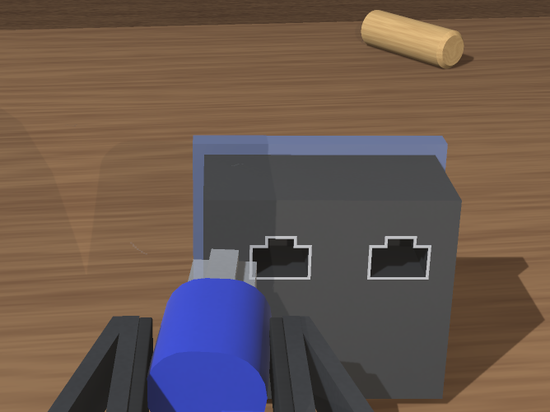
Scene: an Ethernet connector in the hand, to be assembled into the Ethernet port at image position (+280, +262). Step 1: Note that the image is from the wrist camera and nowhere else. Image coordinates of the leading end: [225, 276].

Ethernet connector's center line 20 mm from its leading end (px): [216, 329]
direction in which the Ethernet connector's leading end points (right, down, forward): [0.08, -0.28, 0.96]
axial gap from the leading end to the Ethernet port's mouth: 31.2 mm
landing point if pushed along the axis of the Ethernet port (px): [223, 204]
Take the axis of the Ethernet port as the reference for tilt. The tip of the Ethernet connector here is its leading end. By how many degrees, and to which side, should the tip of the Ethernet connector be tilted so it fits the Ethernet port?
4° to the left
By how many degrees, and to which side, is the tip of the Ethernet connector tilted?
4° to the right
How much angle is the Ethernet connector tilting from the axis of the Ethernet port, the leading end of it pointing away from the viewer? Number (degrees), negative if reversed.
4
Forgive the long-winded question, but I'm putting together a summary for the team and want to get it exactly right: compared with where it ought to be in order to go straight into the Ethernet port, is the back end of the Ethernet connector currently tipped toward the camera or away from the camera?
Toward
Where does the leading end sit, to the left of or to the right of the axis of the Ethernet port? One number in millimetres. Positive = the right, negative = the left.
-11.2
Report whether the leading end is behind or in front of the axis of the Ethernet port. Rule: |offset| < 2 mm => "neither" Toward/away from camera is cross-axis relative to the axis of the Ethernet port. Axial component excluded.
in front
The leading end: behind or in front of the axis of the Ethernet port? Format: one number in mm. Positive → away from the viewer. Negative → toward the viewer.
-15.1
